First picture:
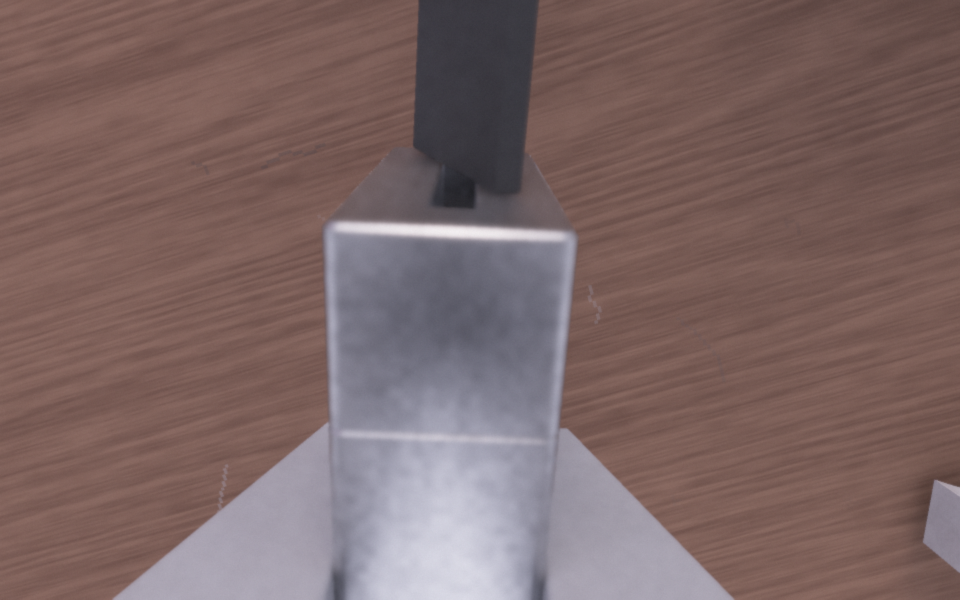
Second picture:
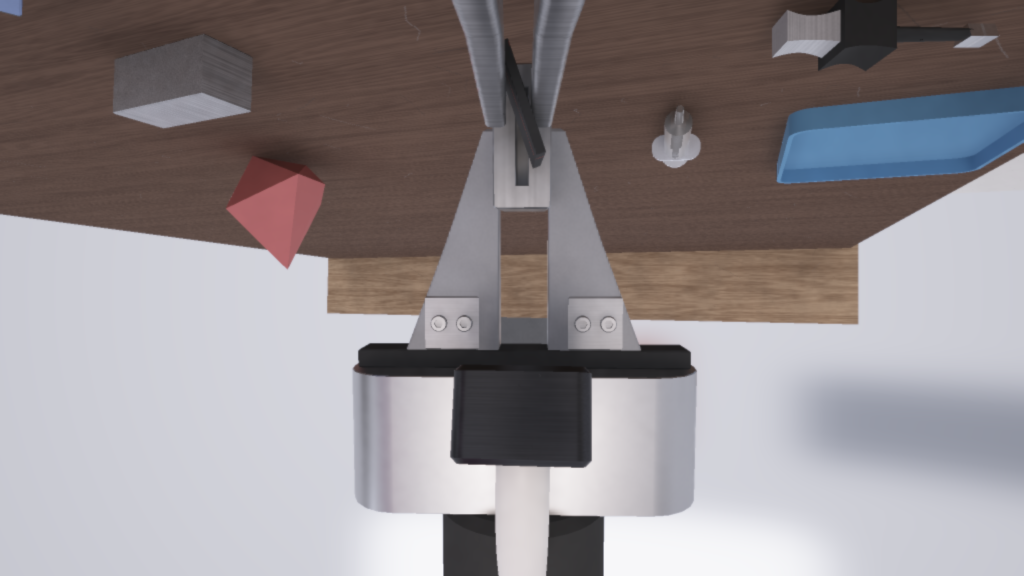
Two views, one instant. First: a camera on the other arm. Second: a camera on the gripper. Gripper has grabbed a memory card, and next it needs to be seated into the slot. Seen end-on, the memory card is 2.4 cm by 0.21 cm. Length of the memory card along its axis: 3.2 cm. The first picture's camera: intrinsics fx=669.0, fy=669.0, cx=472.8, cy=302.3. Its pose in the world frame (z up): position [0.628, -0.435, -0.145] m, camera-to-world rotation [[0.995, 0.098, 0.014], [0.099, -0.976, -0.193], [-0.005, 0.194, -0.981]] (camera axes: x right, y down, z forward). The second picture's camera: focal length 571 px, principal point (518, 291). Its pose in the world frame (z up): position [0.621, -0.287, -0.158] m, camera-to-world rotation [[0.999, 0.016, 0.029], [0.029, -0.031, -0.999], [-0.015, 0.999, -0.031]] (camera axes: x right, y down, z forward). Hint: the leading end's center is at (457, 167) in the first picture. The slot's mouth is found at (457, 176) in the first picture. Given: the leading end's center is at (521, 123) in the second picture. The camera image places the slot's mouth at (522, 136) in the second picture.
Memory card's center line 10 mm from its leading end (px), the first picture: (464, 48)
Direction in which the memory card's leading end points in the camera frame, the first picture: [-0.07, 0.94, 0.34]
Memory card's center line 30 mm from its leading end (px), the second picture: (522, 99)
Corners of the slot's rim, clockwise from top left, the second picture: (515, 87), (528, 87), (528, 185), (515, 185)
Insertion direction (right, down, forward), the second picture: [0.03, -0.12, 0.99]
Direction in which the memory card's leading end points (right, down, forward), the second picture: [0.00, -0.12, 0.99]
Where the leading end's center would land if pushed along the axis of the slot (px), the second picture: (521, 123)
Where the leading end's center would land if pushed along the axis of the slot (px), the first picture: (457, 170)

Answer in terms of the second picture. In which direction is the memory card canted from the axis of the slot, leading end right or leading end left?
Left

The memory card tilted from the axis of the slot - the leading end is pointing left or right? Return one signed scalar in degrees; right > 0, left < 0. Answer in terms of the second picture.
-2

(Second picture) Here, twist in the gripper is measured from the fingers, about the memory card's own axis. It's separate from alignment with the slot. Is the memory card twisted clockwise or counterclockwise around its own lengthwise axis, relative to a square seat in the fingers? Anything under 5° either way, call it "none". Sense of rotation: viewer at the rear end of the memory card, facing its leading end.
Counterclockwise

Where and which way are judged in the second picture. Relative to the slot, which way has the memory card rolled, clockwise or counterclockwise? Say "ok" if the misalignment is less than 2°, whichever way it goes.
Counterclockwise

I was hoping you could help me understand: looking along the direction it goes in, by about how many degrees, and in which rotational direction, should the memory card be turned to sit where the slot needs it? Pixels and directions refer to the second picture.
19° clockwise

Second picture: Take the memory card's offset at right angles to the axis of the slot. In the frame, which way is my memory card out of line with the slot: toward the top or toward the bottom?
top

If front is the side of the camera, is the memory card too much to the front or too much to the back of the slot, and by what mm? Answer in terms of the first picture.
Too much to the back, 3.4 mm.
